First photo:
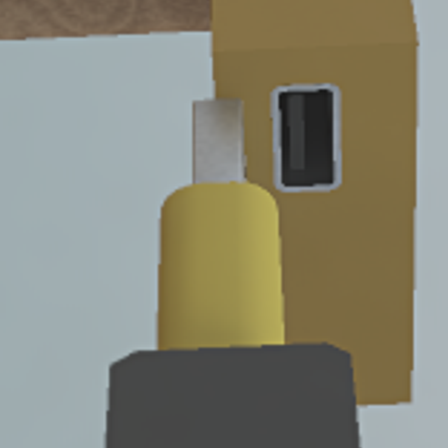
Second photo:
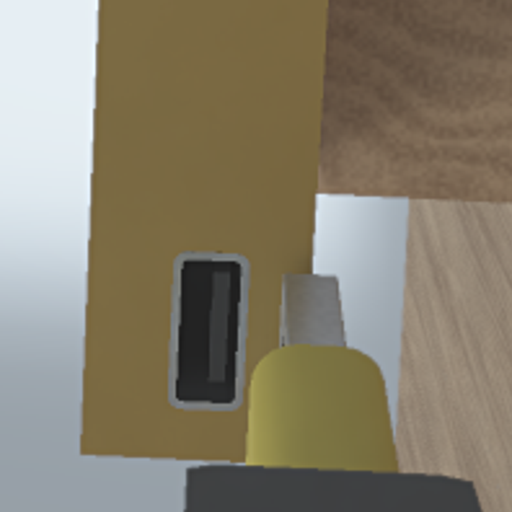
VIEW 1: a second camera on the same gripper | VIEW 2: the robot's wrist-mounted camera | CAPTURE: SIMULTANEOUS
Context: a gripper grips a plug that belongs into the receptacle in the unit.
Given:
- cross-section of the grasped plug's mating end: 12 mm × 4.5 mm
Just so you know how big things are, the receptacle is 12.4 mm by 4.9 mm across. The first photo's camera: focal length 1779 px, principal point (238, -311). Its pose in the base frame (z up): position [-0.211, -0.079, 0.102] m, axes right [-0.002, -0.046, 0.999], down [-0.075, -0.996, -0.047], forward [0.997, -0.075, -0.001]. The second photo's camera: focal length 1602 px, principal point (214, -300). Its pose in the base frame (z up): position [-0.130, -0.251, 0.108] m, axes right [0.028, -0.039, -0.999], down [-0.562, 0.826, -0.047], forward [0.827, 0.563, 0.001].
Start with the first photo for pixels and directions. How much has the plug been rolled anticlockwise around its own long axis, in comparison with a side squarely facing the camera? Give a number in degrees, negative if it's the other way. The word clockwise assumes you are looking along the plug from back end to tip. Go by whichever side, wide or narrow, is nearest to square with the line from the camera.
2
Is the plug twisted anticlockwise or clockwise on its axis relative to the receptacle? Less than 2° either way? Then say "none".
none
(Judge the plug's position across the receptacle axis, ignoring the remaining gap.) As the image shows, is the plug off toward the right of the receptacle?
No
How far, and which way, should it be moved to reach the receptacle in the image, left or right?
8 mm right
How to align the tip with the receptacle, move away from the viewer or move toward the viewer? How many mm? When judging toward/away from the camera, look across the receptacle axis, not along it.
0 mm
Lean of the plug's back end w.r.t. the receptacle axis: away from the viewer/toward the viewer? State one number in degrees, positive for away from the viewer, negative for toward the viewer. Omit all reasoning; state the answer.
-4
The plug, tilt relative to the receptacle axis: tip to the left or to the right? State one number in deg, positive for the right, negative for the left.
0
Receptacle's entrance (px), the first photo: (306, 138)
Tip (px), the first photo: (220, 147)
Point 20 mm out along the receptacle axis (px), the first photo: (320, 316)
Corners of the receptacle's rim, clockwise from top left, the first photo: (278, 91), (332, 88), (334, 184), (282, 187)
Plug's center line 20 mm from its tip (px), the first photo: (222, 315)
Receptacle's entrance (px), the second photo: (208, 331)
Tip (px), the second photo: (306, 339)
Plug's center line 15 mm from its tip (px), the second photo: (316, 457)
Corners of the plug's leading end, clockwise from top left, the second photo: (283, 271), (337, 273), (329, 405), (275, 403)
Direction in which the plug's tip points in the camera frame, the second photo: [0.01, -0.19, 0.98]
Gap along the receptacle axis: 1 mm
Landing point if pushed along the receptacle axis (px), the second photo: (305, 335)
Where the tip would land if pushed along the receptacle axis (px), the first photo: (220, 143)
